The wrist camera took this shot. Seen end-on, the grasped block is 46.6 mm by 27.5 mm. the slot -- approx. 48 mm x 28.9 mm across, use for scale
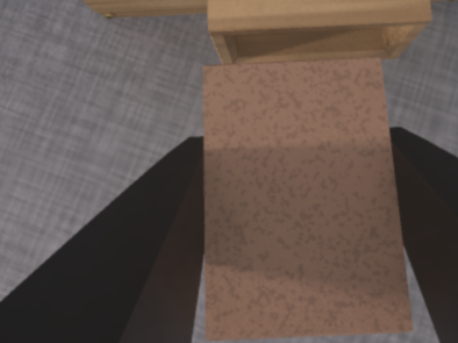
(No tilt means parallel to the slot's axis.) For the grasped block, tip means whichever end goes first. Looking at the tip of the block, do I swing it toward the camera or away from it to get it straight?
Toward
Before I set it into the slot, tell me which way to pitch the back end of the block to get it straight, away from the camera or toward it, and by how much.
Away from the camera by 6.5°
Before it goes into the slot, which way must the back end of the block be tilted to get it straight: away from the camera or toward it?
The back end must be tilted 6.5° away from the camera.
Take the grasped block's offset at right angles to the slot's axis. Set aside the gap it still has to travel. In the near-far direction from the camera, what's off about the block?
It's too near the camera.
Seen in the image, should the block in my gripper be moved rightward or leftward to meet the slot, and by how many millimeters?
Rightward, 7.5 mm
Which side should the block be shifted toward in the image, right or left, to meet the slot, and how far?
Right, 7.5 mm
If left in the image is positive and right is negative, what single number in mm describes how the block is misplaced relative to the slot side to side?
+7.5 mm
